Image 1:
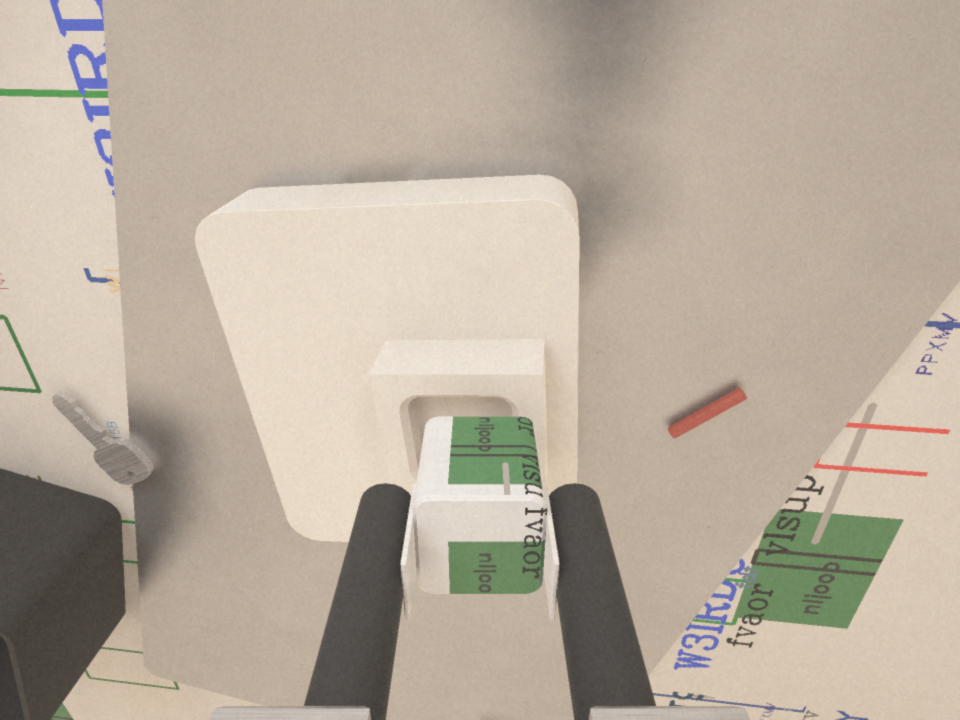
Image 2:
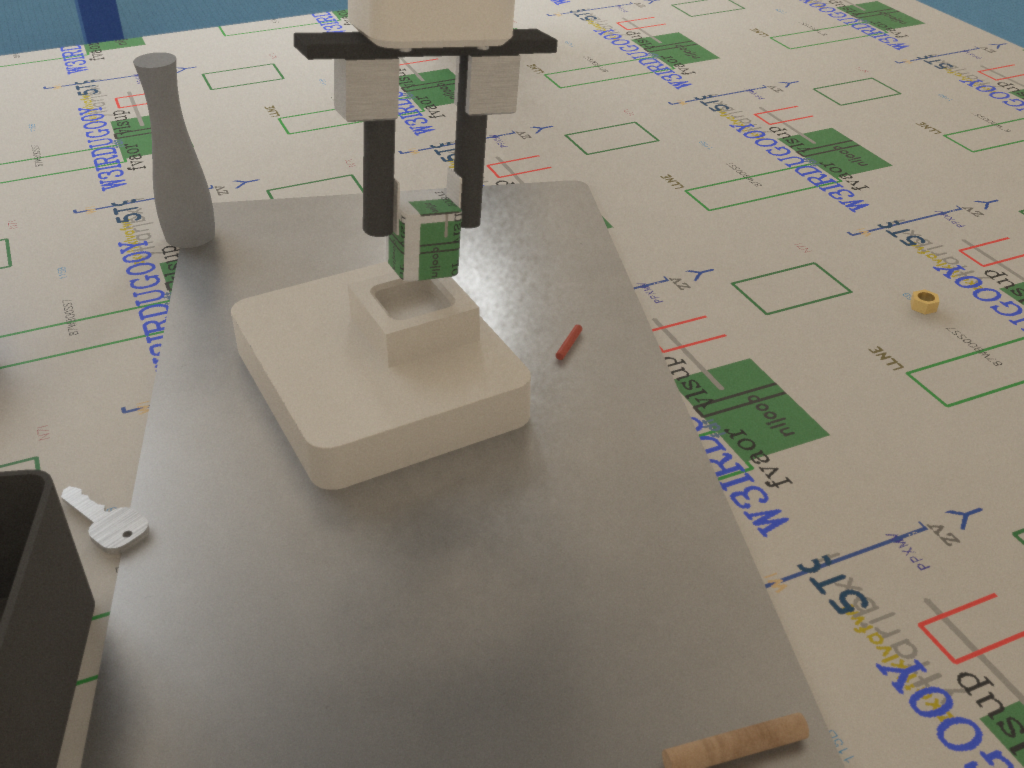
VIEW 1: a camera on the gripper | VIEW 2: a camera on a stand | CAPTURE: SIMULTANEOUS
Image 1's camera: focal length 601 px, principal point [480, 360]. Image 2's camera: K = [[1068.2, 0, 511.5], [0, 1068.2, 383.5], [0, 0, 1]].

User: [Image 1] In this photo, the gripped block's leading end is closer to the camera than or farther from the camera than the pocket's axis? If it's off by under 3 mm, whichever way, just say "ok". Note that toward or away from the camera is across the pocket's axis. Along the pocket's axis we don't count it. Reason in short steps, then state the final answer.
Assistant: Image 1: leading end at [479, 460], pocket at [461, 443]
Image 2: leading end at [421, 267], pocket at [412, 295]
Let g be the gap along the axis, d the offset away from image 1's camera, and s the offset to the right in image 1
s ≈ 5.8 mm
In image 1 it looks 3.3 mm out along the axis: 0.65 g + 0.76 d - 0.02 s = 3.3
In image 2 it looks 12.8 mm out along the axis: 0.84 g - 0.54 d + 0.08 s = 12.8
Solving: g = 11.3 mm, d = -5.2 mm
Answer: closer
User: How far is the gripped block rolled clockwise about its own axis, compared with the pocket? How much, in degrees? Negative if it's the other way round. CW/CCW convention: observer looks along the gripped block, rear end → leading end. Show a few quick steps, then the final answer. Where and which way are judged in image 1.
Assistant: Across its leading end, its midline runs from [429, 460] to [530, 460]
Matched to the pocket, that would run from [430, 463] to [530, 457]
So it's rolled about 4° clockwise
Answer: 4
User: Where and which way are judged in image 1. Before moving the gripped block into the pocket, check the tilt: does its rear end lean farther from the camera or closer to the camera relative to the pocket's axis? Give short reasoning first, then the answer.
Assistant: If it were straight, the gripped block would be seen about 42° from end-on
It's seen about 36° from end-on
Its rear end leans 42 - 36 = 6° closer to the camera, so its leading end points farther from the camera
Answer: closer
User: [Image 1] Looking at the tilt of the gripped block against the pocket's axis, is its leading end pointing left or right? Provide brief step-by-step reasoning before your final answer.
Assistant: Leading end at [479, 460]
30 mm back along its center line: [479, 542]
If it were straight, that would be at [463, 550]
The difference has a component of 14.0 px right
At about 4.56 px/mm, that's 14.0 / 4.56 = 3.1 mm
Its rear end leans asin(3.1 / 30) = 6° that way, so its leading end points left
Answer: left
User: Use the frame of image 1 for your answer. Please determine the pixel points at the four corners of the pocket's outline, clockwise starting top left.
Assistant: [404, 400], [510, 401], [515, 483], [418, 481]
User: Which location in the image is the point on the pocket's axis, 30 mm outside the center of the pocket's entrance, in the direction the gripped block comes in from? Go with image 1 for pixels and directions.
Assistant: [443, 522]
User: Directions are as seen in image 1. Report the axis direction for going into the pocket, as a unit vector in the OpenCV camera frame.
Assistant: [0.12, -0.52, 0.85]
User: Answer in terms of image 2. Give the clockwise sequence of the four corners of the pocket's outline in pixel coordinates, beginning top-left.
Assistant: [371, 288], [427, 273], [454, 303], [396, 319]
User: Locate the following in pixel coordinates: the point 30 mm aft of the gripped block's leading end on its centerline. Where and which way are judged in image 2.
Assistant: [423, 206]
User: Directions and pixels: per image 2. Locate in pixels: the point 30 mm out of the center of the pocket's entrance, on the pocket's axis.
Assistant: [409, 239]
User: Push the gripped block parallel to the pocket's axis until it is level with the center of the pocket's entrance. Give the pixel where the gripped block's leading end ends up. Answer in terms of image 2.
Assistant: [422, 288]
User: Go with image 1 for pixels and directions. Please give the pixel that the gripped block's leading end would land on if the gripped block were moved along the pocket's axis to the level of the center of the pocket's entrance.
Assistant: [484, 433]
